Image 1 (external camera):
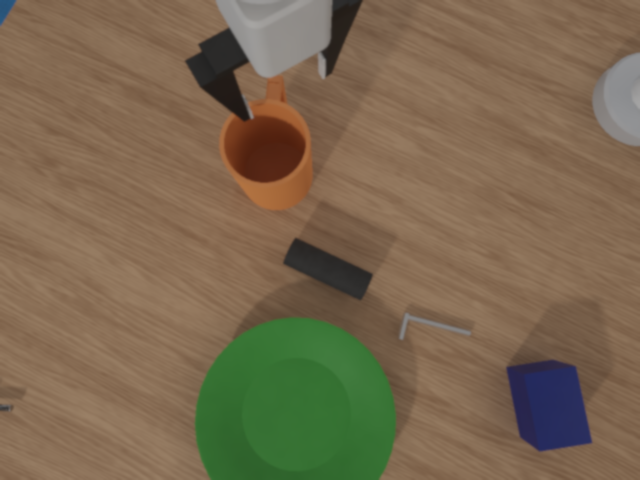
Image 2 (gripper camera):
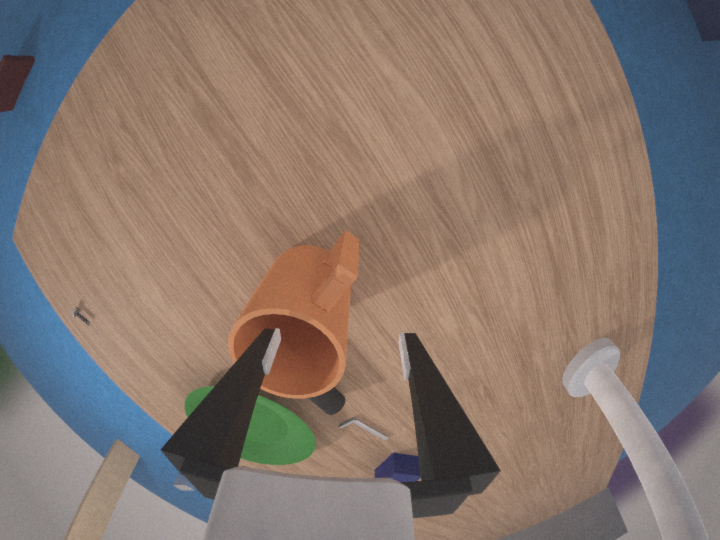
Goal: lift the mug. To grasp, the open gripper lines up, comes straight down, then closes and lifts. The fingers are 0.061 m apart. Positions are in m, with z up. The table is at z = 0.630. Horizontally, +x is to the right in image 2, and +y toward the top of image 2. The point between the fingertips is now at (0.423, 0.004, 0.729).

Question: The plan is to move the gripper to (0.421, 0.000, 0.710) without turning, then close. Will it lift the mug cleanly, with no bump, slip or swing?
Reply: Yes.
